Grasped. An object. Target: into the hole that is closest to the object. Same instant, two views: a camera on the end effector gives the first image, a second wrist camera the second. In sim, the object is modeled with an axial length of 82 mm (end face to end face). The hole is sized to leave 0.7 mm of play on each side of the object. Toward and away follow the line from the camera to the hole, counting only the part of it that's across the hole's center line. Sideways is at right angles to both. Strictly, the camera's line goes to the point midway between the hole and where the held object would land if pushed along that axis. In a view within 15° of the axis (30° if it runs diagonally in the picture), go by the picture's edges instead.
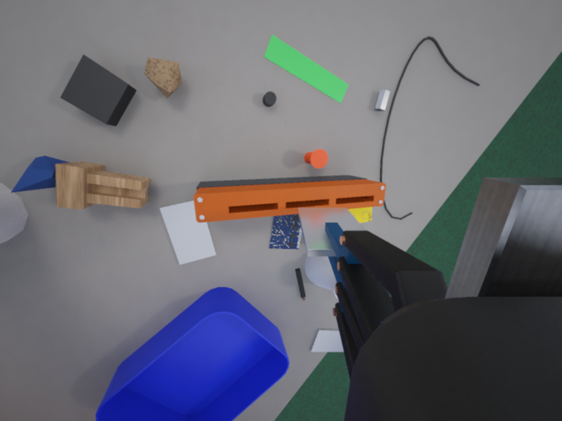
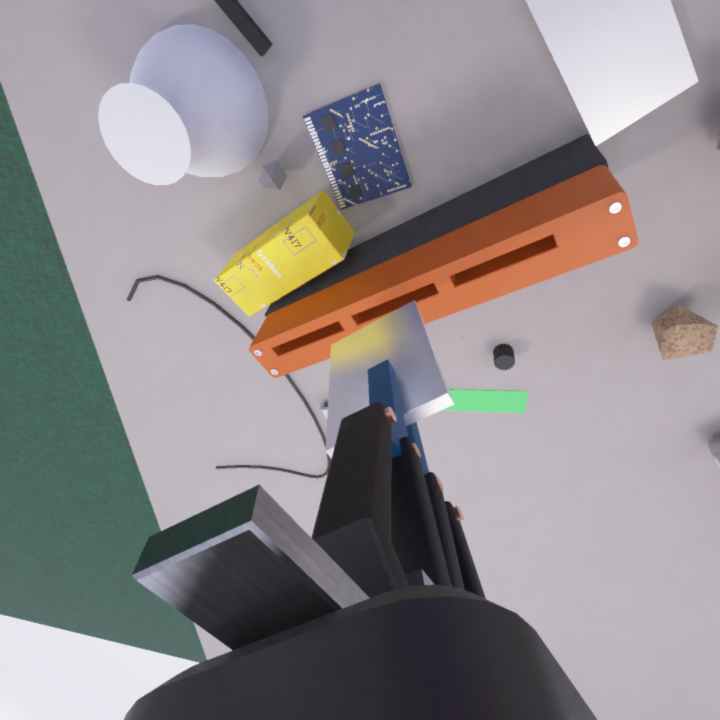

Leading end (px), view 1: [321, 209]
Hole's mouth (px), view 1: [308, 203]
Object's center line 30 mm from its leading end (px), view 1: [328, 221]
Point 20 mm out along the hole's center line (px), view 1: [315, 208]
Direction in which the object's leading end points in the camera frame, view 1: [0.00, -0.33, 0.94]
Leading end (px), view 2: [374, 327]
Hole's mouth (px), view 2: [393, 305]
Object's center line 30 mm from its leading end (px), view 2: [378, 355]
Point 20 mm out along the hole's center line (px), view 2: [388, 327]
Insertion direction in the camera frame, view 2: [0.17, -0.65, 0.75]
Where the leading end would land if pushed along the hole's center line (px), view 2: [379, 306]
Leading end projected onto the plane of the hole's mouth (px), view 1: [314, 205]
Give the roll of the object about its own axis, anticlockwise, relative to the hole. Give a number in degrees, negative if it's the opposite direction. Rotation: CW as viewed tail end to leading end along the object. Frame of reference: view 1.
0
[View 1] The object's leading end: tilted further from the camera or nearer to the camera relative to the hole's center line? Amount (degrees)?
Further, 11°
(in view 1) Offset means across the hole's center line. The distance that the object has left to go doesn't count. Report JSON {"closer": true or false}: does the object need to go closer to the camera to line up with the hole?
{"closer": true}
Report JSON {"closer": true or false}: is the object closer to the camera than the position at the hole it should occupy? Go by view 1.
{"closer": false}
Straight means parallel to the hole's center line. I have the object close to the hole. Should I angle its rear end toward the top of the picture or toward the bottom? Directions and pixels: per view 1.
Top
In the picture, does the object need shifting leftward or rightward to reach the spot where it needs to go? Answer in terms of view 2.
It needs shifting rightward.
